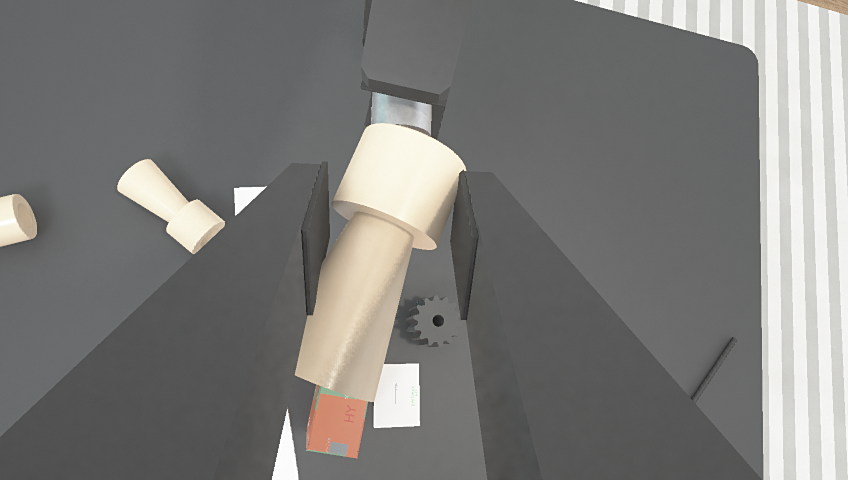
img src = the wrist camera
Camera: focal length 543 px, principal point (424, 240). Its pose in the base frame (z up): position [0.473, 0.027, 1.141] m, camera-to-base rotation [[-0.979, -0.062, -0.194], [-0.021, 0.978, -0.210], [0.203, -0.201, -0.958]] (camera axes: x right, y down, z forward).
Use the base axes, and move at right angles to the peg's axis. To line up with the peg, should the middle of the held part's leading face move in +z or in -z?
-z
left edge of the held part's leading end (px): (365, 132)
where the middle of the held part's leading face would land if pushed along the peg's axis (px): (416, 127)
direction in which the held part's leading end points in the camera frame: [0.37, -0.91, 0.21]
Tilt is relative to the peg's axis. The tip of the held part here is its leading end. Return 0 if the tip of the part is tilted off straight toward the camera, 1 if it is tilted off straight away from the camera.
1
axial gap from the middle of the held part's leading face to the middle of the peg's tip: 5.3 mm
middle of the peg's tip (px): (400, 135)
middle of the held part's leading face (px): (415, 152)
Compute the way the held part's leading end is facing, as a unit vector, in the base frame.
[-0.34, -0.94, 0.06]
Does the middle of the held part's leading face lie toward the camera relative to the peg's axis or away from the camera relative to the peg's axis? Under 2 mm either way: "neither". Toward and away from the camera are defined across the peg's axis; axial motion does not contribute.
toward
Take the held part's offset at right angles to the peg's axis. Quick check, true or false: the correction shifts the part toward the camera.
False
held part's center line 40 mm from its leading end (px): (336, 338)
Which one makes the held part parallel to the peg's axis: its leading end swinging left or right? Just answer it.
left
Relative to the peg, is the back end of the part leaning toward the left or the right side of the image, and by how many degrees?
Toward the left side, 20 degrees
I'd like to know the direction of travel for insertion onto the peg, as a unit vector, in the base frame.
[0.00, -1.00, 0.03]
